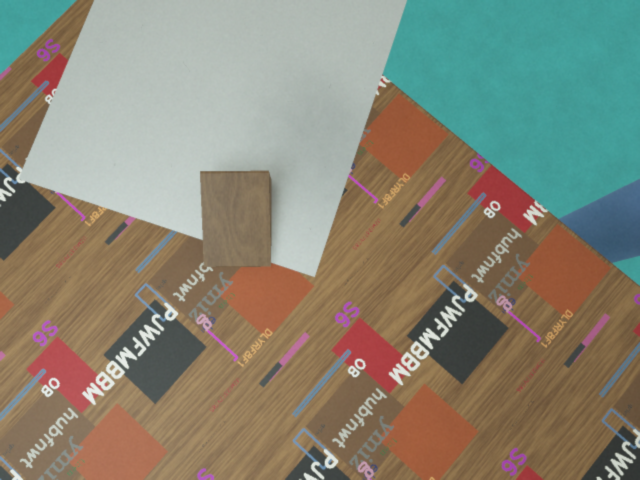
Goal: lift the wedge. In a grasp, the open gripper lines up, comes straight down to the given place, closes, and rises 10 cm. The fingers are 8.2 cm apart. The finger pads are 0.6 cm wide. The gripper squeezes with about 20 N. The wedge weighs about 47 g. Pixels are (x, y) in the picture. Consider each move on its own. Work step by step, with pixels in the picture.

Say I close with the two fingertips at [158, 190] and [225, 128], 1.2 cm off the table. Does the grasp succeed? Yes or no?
Way in: clear.
Between the pads: nothing. They close 1.6 cm to the side of it.
Answer: No

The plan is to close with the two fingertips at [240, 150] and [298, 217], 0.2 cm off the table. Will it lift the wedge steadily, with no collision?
Way in: clear.
The fingers overlap it by 2.7 cm from their tips.
They meet a corner or a slope.
That's too steep for friction to hold.
Answer: No
